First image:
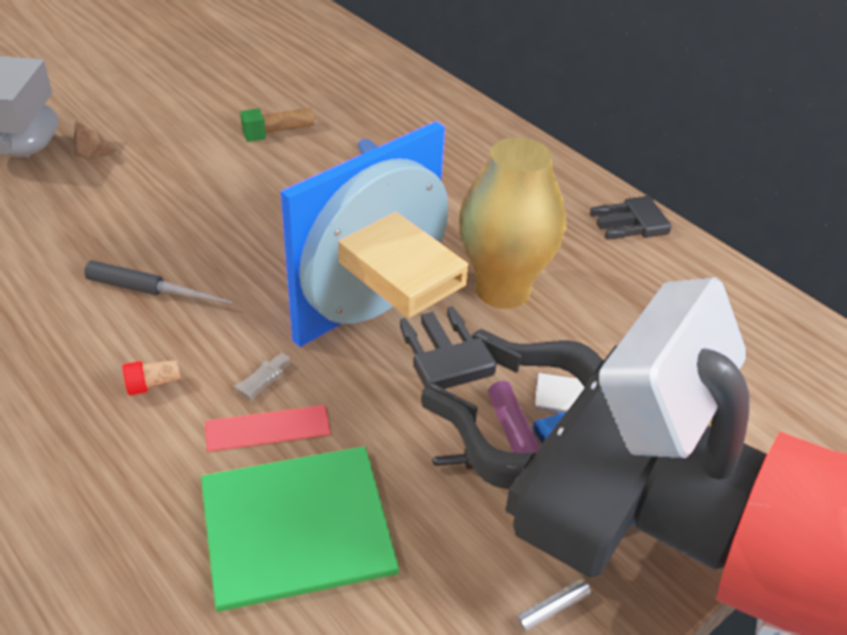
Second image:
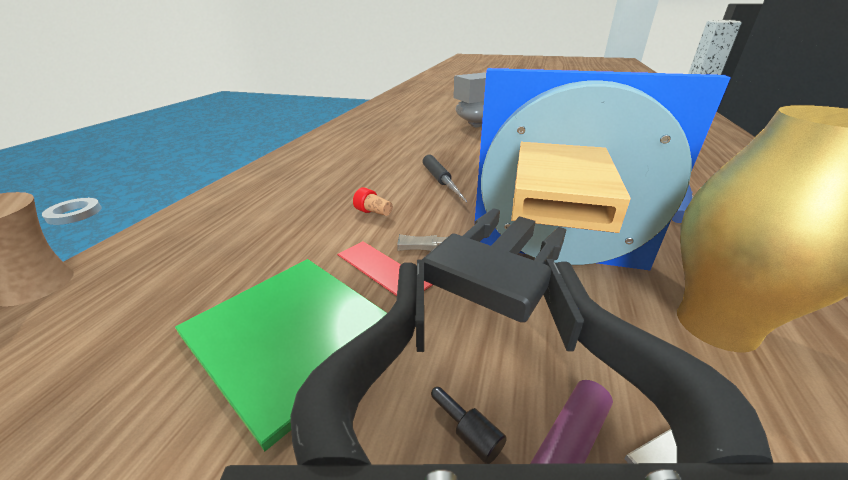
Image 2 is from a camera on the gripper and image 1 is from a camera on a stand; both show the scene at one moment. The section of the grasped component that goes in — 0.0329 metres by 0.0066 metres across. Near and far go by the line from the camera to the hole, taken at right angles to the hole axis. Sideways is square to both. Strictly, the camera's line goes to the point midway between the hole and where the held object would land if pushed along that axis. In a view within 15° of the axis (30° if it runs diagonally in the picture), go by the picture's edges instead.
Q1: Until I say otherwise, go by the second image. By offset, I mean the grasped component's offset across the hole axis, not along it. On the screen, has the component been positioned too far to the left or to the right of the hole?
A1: It has been positioned too far to the left.

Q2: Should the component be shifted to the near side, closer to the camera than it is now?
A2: Yes

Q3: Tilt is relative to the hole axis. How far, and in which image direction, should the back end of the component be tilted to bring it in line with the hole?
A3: 19° to the right

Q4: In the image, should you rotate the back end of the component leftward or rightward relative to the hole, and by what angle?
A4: Rightward, 19°

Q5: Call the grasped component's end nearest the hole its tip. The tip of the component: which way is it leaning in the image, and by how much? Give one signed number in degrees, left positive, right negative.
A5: -19°
